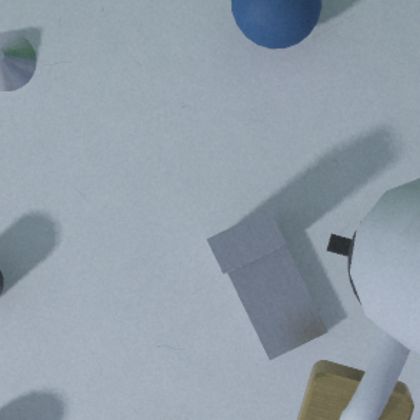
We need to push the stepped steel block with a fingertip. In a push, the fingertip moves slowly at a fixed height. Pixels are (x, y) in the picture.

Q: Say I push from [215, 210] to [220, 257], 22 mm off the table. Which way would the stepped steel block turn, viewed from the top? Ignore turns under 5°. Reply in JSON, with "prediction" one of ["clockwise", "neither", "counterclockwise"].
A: {"prediction": "counterclockwise"}
